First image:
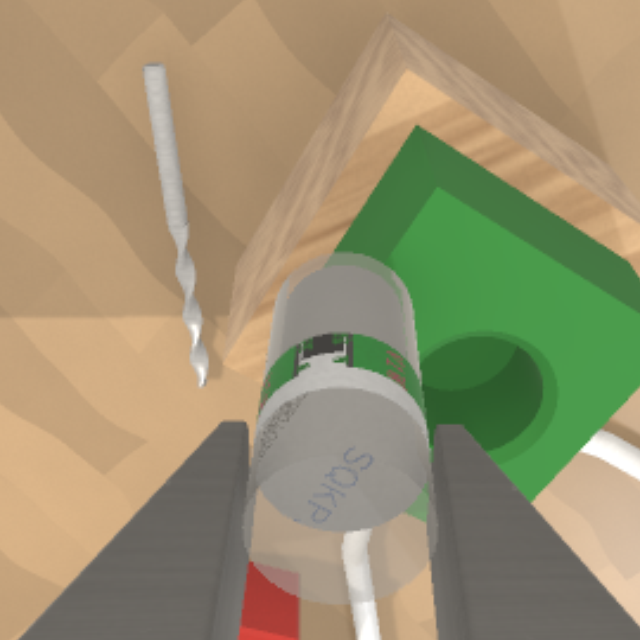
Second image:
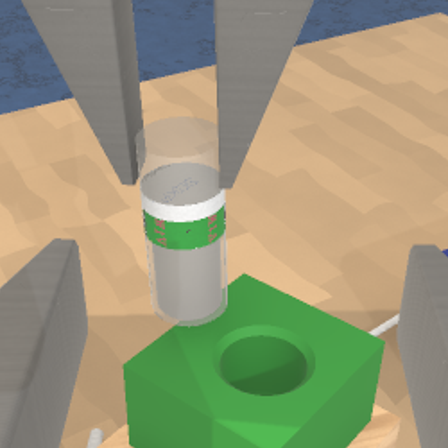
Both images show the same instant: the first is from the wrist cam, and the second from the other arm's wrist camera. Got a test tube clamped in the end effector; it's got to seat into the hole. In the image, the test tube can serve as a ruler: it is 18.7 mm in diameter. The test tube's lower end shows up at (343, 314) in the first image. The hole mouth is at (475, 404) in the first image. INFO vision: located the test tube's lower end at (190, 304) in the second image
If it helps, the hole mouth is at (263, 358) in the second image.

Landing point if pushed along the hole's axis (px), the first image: (342, 309)
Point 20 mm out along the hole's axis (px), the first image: (498, 486)
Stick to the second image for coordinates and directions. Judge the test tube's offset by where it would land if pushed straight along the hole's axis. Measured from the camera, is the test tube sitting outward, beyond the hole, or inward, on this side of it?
Outward
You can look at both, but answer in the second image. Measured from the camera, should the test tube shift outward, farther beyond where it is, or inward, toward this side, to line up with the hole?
Inward
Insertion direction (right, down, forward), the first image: [-0.01, -0.59, 0.81]
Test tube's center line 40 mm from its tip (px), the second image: (180, 160)
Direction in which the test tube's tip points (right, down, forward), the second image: [0.03, 0.79, 0.61]
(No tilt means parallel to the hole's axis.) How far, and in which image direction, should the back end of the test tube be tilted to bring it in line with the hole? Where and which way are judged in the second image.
2° to the right
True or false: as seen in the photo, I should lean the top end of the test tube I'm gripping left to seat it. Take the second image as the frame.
False
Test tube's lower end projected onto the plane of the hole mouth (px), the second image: (190, 309)
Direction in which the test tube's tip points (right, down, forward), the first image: [0.03, -0.59, 0.80]
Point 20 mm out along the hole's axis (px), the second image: (268, 290)
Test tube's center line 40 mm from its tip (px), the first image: (340, 496)
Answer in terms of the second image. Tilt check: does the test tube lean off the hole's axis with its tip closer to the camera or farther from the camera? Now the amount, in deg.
0°
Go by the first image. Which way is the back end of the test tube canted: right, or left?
It's canted left.
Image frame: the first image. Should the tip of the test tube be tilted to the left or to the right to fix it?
The tip should be tilted to the left.
